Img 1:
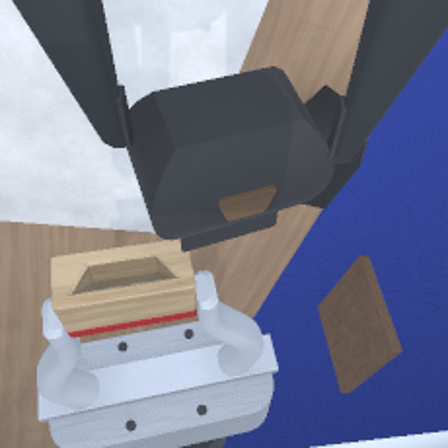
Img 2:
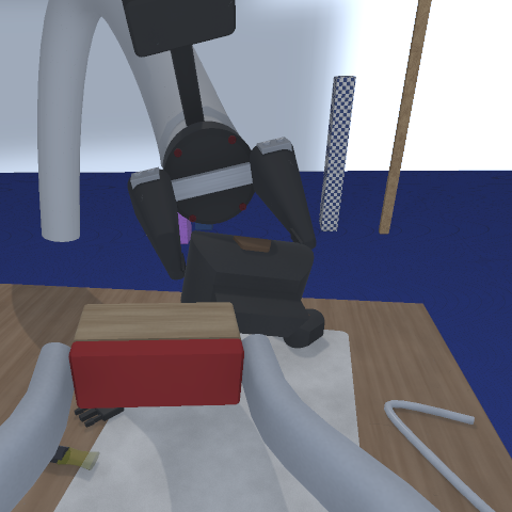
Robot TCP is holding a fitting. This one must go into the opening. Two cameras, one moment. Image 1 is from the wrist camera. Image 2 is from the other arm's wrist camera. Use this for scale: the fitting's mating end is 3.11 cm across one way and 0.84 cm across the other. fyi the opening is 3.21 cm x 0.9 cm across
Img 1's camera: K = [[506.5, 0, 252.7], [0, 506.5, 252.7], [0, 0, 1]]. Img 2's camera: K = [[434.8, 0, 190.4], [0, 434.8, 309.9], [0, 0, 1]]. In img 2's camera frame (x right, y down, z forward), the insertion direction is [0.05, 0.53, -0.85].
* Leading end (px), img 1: (225, 229)
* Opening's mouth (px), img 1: (122, 271)
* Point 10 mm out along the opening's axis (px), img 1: (118, 255)
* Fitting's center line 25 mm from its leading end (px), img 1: (226, 179)
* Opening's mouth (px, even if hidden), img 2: (159, 329)
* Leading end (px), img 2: (262, 325)
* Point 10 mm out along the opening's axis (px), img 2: (160, 311)
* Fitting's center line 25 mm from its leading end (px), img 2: (248, 288)
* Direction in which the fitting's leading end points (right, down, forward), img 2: [0.07, 0.53, -0.85]
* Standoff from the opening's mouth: 8 mm
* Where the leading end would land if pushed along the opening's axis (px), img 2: (267, 340)
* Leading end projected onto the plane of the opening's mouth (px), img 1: (224, 243)

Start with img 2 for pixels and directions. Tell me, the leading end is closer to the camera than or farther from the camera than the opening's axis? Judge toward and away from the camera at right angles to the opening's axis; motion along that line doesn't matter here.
Farther

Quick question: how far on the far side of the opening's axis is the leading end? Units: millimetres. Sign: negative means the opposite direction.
10

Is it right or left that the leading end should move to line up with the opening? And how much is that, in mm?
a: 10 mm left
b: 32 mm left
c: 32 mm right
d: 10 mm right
b

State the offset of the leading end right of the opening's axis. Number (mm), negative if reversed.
32

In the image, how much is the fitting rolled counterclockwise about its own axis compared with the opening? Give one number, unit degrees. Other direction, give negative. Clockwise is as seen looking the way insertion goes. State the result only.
8.0

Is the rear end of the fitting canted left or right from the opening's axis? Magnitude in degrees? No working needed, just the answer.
1.2° left
